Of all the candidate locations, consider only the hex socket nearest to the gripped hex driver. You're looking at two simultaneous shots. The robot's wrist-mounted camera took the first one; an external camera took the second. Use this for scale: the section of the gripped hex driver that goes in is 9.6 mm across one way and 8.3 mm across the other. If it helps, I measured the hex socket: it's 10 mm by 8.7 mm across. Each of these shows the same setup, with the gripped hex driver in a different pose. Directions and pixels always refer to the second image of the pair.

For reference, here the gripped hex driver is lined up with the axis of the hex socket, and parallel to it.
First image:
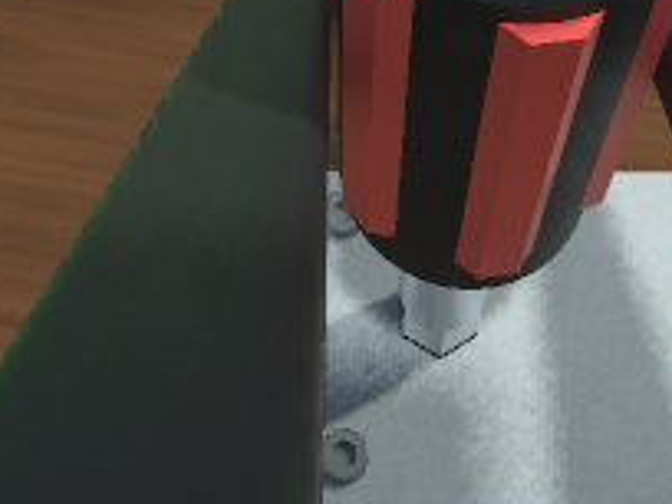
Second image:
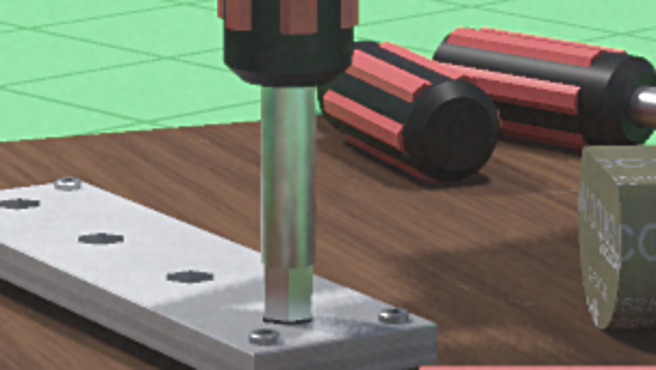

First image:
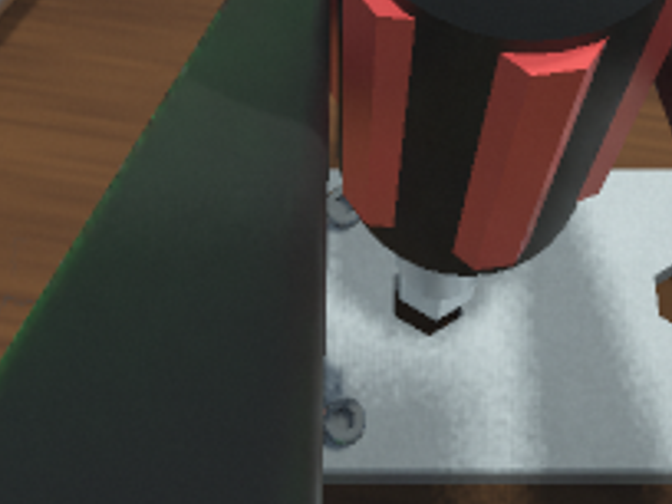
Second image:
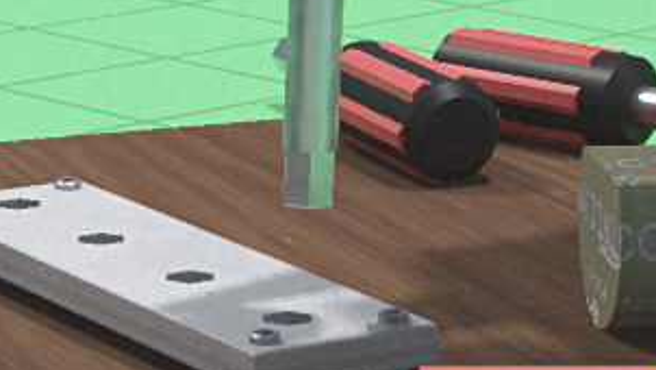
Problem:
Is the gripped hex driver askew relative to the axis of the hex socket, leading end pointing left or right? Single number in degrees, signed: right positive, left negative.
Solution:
-2

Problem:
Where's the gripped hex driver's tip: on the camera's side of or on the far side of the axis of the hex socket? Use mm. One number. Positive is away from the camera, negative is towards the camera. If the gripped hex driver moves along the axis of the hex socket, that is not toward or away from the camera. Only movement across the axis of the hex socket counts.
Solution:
1.8

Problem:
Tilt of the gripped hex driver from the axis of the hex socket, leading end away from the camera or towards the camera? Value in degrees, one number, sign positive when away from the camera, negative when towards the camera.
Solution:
-2

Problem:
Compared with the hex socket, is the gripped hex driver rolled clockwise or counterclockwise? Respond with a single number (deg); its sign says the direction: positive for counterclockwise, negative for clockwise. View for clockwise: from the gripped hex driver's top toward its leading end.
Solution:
0
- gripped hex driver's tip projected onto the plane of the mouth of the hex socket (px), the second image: [307, 315]

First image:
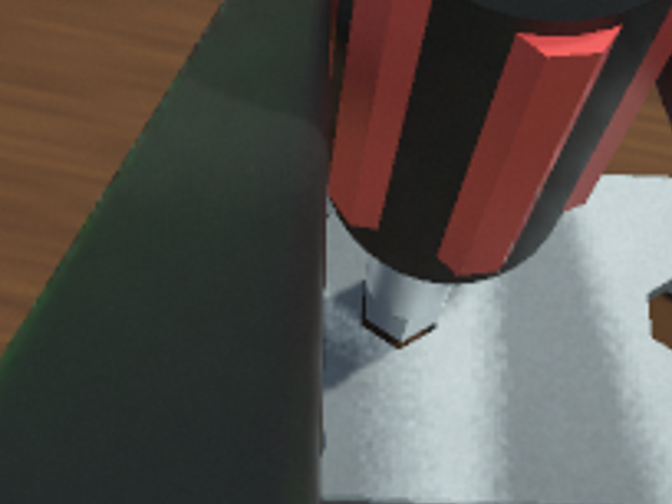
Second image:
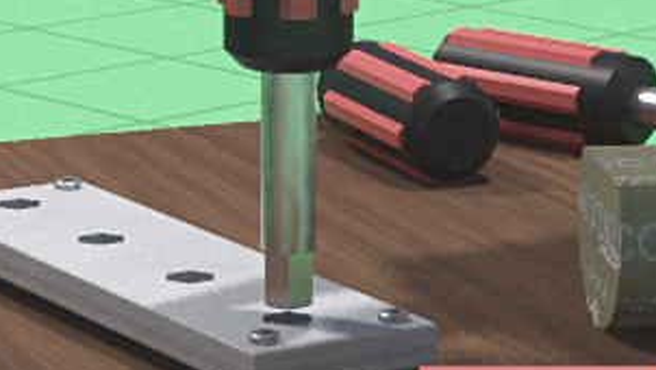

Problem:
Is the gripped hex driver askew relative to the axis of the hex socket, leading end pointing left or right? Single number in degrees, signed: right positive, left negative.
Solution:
0

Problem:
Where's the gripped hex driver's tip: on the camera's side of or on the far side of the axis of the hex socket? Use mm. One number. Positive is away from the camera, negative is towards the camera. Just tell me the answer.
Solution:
0.1

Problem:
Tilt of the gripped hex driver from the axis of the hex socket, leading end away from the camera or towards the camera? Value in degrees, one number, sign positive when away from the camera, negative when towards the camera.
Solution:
0

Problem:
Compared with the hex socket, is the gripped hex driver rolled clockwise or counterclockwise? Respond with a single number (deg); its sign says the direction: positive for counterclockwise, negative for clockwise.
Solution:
0
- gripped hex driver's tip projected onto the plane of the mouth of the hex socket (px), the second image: [288, 318]

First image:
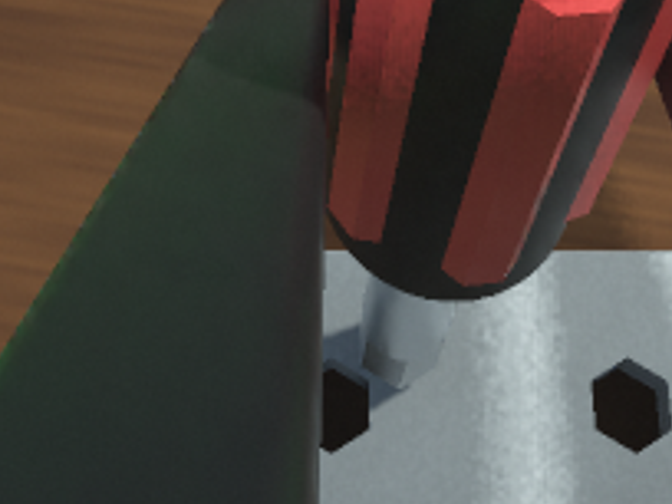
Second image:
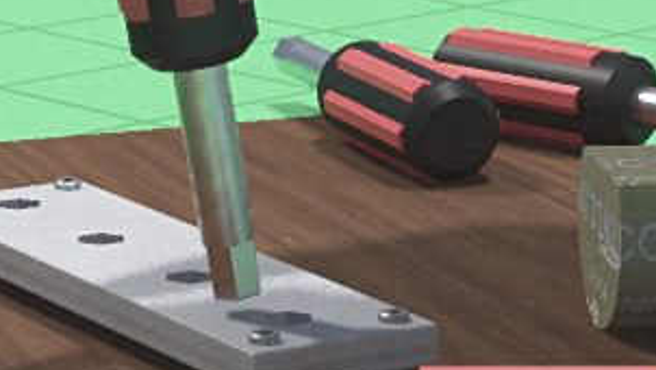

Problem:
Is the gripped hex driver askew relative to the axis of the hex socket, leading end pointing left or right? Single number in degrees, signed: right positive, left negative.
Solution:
9

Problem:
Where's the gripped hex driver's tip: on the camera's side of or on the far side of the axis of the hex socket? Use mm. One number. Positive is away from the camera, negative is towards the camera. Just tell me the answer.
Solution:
3.5

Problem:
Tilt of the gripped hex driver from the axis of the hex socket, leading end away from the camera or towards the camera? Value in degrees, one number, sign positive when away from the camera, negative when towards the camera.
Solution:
1

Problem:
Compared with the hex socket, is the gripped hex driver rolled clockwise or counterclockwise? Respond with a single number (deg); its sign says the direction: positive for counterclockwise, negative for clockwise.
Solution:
0
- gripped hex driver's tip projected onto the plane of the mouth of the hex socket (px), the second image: [238, 313]

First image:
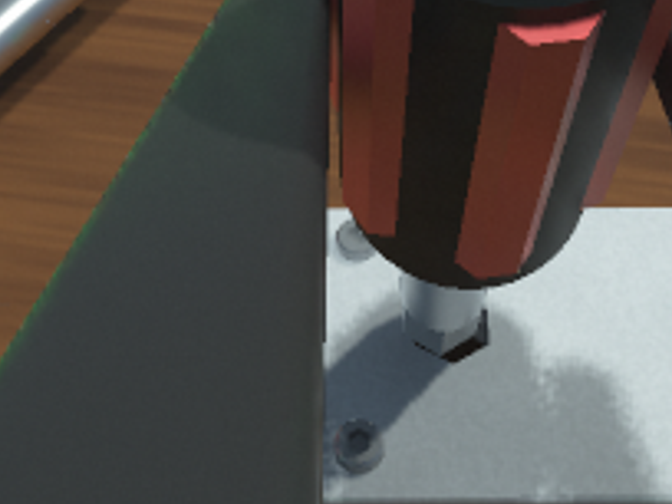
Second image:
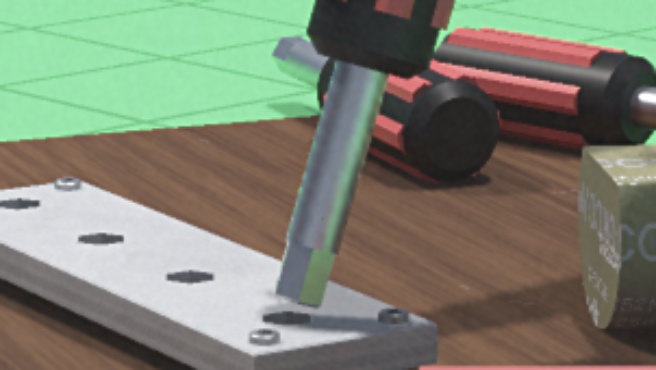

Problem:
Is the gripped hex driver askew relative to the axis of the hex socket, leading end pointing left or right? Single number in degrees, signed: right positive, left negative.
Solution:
-16

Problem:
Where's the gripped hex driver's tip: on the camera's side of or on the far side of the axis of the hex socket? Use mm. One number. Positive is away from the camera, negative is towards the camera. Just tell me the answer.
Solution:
-1.0

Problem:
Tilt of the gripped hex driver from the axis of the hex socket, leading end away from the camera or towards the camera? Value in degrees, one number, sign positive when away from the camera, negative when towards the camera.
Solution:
-10

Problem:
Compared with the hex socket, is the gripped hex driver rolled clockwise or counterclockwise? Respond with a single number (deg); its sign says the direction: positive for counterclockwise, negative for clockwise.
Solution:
0
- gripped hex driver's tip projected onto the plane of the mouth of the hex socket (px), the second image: [296, 319]
